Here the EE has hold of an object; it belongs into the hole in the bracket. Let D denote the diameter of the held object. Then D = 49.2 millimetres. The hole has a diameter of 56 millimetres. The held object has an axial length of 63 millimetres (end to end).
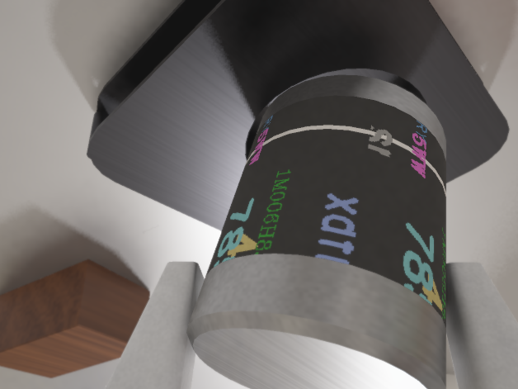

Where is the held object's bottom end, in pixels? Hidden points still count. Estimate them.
(348, 145)
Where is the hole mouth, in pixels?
(335, 145)
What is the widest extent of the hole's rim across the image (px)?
188 px
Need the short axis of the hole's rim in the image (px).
124 px
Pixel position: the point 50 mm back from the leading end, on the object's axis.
(317, 316)
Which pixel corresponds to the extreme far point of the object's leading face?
(359, 197)
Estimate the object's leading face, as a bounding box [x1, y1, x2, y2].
[268, 77, 437, 197]
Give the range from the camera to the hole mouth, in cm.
13.7 cm
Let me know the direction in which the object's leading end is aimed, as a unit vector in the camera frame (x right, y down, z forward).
[0.25, -0.78, 0.57]
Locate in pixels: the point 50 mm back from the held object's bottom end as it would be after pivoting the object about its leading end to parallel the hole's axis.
(401, 322)
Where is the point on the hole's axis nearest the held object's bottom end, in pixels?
(343, 170)
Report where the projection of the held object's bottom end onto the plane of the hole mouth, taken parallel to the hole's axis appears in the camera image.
(340, 119)
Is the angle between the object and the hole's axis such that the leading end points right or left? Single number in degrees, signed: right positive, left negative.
19
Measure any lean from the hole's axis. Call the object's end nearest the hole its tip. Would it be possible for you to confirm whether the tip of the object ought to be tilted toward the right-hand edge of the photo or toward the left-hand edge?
It ought to be tilted toward the left-hand edge.
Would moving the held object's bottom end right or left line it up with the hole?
Left
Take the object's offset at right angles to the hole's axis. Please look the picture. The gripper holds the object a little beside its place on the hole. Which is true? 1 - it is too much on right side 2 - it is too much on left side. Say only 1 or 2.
1
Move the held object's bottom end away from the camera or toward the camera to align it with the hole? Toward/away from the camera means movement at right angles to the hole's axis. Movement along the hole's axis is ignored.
Away
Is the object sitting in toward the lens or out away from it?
in
